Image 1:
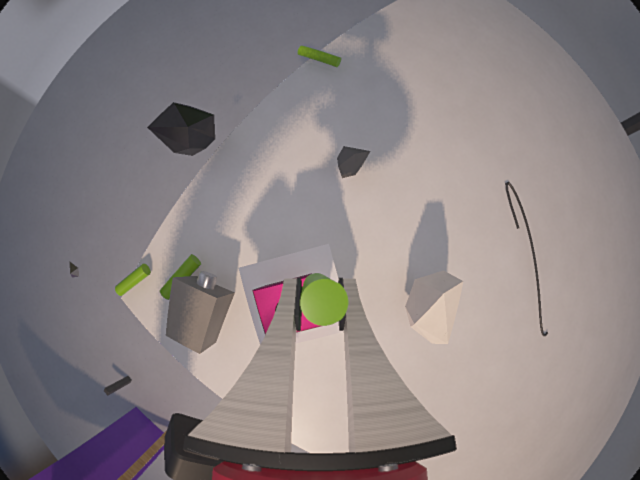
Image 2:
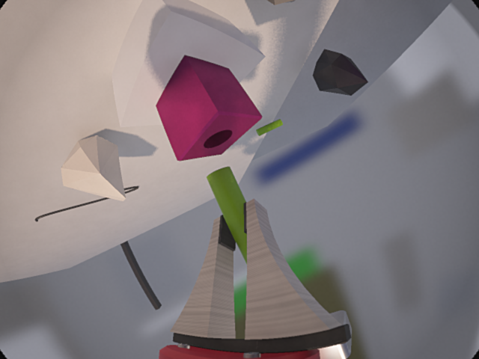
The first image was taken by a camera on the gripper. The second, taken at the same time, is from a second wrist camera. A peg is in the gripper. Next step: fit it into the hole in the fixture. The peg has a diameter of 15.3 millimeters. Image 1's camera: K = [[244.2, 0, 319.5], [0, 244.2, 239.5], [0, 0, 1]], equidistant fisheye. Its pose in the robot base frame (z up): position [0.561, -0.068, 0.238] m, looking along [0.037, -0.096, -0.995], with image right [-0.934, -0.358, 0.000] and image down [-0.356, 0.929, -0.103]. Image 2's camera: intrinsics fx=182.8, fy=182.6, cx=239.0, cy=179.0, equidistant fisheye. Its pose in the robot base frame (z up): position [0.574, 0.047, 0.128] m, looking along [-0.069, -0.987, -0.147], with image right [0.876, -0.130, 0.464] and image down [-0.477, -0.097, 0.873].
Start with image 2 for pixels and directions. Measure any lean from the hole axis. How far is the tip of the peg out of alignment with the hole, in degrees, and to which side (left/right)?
3 degrees, right

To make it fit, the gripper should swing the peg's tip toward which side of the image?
Left

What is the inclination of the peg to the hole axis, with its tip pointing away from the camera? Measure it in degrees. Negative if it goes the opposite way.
-1

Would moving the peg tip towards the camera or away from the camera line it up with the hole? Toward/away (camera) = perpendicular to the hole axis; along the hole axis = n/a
towards

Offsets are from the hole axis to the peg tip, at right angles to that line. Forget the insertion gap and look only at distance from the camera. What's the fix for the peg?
Move it toward the camera.
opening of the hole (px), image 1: (287, 311)
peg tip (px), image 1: (316, 286)
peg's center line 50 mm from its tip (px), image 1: (323, 299)
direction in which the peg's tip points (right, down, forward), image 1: [-0.06, 0.10, 0.99]
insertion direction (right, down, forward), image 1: [0.00, 0.10, 0.99]
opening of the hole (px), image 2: (218, 139)
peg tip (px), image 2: (218, 172)
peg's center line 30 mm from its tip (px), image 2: (239, 219)
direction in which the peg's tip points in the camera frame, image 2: [-0.42, -0.90, 0.12]
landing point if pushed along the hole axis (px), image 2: (211, 158)
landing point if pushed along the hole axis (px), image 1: (316, 285)
